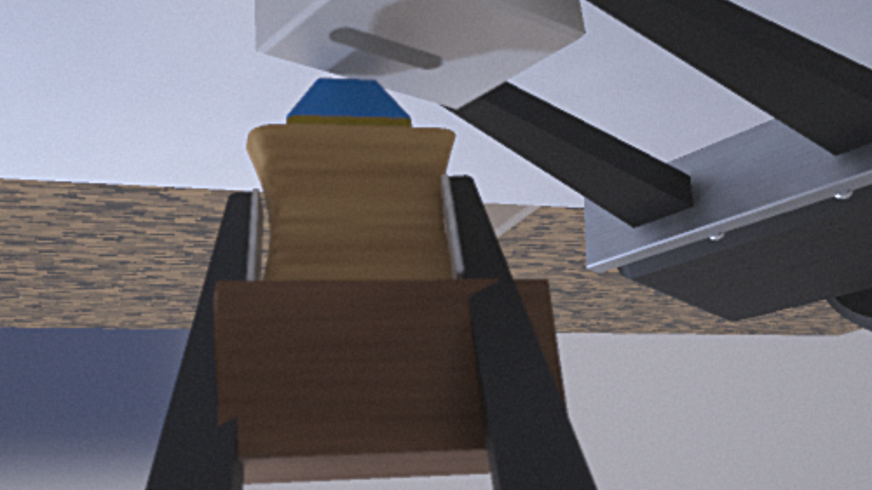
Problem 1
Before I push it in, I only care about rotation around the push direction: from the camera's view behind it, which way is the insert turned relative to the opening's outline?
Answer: Counterclockwise
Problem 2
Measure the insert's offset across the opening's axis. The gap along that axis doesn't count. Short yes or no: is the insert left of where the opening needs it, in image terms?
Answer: Yes
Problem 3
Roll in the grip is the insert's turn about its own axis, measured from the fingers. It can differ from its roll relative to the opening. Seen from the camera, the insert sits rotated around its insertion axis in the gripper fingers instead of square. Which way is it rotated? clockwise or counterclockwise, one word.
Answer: clockwise
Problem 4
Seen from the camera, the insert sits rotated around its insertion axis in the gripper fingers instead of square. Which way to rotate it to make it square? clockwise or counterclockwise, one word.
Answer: counterclockwise
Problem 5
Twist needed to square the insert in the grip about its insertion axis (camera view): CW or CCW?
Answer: CCW
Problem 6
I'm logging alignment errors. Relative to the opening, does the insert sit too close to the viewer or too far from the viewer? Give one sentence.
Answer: It sits too far from the viewer.
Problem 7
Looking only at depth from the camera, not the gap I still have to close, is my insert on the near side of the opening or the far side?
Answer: It's on the far side.
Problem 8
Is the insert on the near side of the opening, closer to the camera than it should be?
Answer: No
